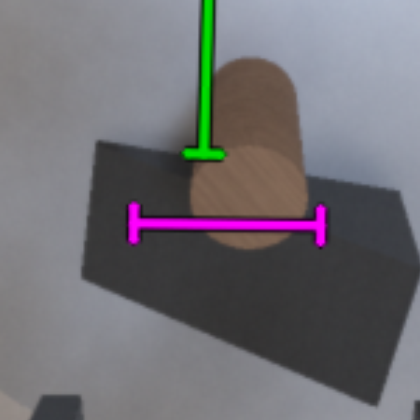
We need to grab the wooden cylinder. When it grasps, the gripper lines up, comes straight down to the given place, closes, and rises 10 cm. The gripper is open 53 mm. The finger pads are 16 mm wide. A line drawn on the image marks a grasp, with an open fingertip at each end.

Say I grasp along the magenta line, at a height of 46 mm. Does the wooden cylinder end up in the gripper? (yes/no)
no
